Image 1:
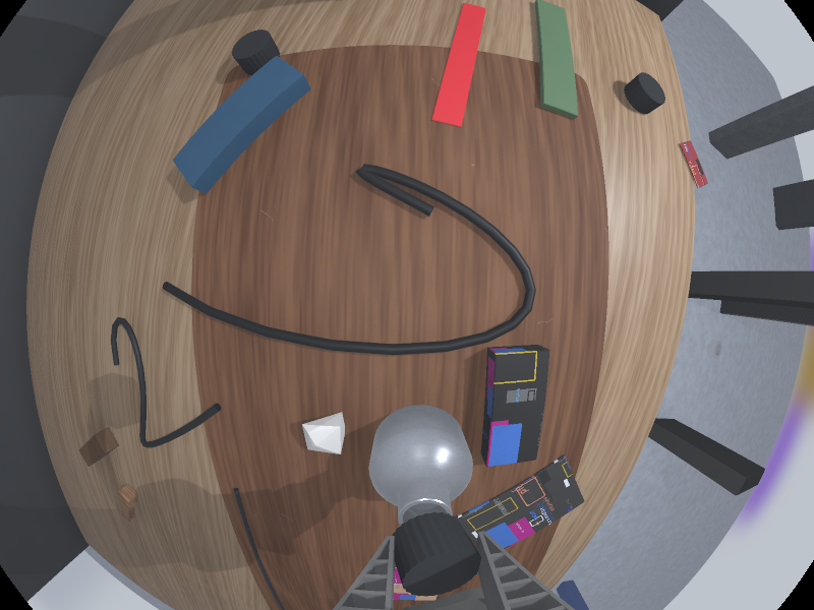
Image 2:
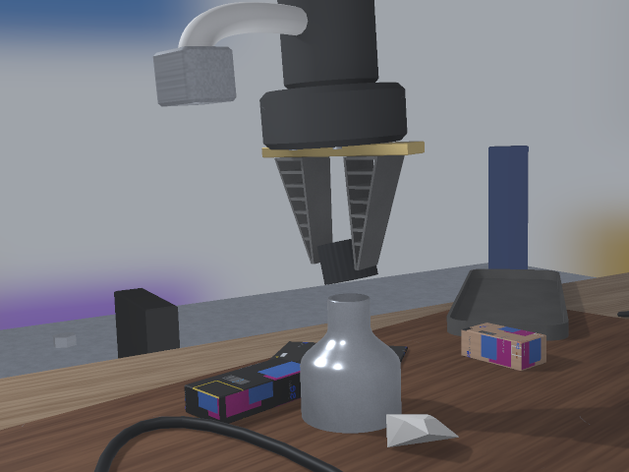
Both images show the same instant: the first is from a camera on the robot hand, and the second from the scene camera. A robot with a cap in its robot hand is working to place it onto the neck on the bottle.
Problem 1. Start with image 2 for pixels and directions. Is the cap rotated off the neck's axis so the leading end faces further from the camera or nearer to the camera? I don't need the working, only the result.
nearer
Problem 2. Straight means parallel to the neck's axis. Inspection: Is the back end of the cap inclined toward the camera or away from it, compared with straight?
The back end is inclined 9° away from the camera.
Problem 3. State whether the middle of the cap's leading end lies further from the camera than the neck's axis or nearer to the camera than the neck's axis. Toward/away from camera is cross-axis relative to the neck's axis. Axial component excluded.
further
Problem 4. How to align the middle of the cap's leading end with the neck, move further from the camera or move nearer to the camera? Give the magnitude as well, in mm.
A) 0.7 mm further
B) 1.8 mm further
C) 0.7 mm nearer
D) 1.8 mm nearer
D
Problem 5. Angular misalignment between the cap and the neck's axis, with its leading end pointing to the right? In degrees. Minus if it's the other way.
10
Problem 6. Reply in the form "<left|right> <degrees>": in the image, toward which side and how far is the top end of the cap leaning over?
left 10
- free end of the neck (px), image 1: (425, 518)
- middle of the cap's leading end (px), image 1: (426, 537)
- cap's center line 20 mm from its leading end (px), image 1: (441, 571)
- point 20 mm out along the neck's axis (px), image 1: (428, 551)
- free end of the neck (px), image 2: (348, 297)
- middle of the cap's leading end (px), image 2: (351, 279)
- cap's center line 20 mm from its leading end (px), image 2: (344, 244)
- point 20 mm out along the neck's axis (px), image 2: (347, 262)
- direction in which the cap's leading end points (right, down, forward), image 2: [0.20, 0.98, -0.04]
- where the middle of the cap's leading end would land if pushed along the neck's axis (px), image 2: (351, 296)
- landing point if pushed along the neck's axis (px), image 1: (424, 522)
